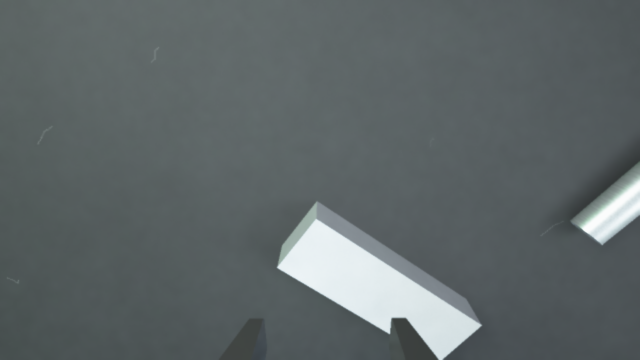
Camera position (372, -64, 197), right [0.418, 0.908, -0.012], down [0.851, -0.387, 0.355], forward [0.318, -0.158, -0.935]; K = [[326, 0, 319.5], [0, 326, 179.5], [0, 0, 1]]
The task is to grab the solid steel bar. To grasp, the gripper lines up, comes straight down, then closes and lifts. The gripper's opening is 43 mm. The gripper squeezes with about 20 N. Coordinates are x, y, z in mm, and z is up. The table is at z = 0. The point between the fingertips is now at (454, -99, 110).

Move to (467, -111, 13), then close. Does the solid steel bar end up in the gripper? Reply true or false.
false
